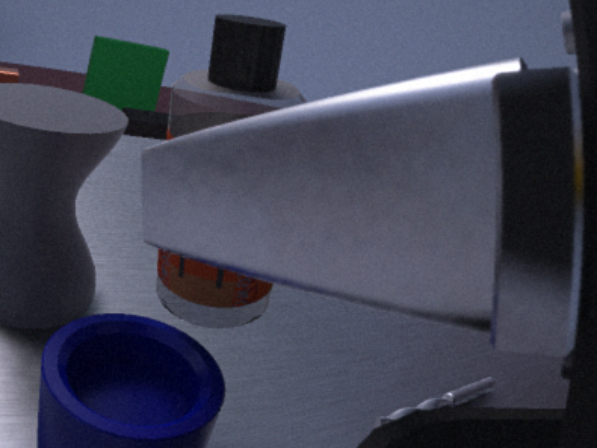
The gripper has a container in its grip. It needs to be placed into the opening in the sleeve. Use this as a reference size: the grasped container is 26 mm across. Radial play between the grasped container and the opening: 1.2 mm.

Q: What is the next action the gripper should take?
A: Swing the container's top 8 degrees to the right and 6 degrees further from the camera, pivoting on its leading end. Shift the container 12.1 mm to the left and 19.6 mm nearer to the camera. Then slide it straight in.
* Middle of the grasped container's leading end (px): (212, 297)
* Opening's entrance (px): (135, 368)
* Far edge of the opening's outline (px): (148, 330)
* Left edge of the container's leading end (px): (165, 289)
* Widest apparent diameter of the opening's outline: 138 px
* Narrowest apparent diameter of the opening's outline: 89 px
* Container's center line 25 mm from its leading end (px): (225, 200)
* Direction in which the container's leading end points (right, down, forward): [-0.14, 0.89, 0.43]
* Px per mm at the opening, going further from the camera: 3.1
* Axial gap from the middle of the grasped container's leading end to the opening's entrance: 9.9 mm
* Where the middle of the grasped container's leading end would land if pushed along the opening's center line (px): (202, 331)
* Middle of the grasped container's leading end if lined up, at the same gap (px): (143, 331)
